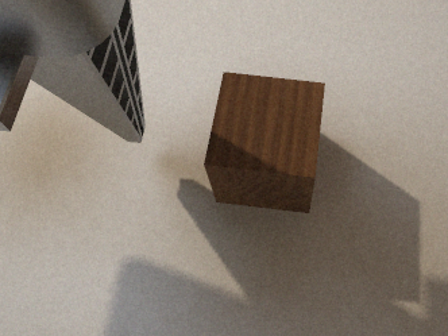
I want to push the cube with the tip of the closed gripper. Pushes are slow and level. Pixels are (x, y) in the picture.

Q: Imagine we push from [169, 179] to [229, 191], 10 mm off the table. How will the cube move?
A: It slides, and turns counterclockwise by about 15° (seen from above).
